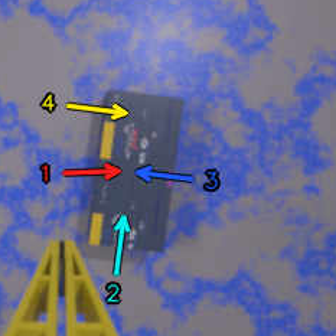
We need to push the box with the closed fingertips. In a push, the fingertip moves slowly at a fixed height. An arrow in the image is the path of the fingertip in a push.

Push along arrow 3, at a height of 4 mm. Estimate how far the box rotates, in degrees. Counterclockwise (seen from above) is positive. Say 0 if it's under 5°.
0
